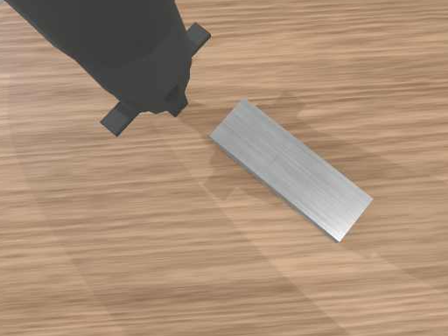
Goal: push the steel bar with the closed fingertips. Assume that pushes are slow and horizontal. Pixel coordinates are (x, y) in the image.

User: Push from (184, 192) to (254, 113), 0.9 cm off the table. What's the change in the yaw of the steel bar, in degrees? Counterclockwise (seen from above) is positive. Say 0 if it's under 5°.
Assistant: -32
